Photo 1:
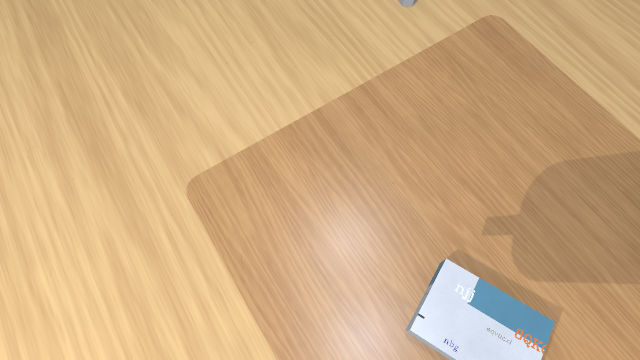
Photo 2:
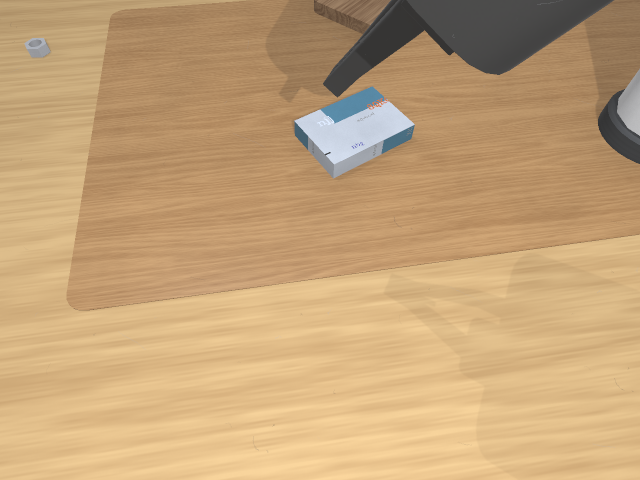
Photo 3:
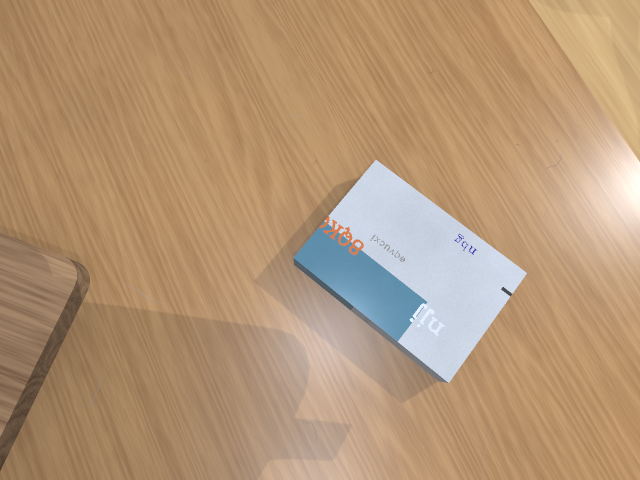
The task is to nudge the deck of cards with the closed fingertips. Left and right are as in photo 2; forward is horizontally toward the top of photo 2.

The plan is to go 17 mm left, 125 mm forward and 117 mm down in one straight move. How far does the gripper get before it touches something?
All the way
